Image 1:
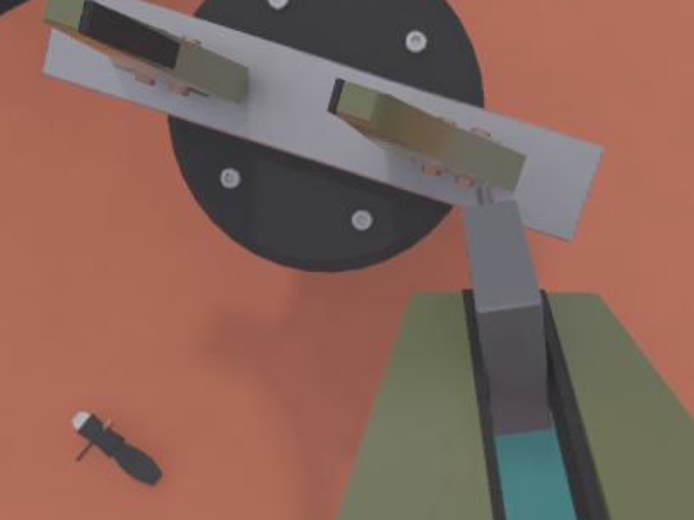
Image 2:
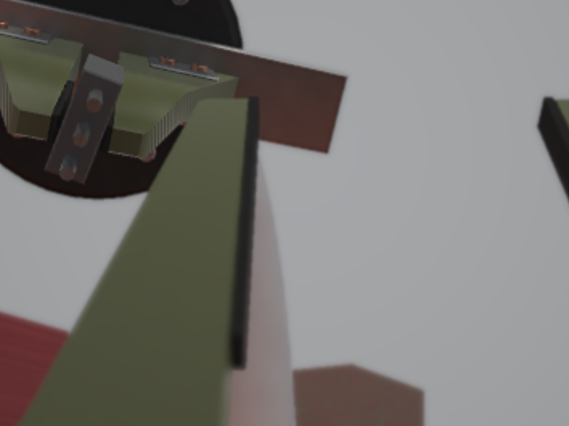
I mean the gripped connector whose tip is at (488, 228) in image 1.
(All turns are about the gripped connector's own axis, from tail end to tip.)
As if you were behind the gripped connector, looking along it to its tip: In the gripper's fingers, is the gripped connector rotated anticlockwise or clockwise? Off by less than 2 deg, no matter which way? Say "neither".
Anticlockwise

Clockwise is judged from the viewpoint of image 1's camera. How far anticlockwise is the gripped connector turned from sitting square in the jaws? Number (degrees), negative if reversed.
10

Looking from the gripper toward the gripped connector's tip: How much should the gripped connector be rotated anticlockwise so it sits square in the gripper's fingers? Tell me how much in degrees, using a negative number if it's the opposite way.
-10

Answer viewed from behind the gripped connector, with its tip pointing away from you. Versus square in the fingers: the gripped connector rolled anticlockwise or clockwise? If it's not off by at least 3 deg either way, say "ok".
Anticlockwise
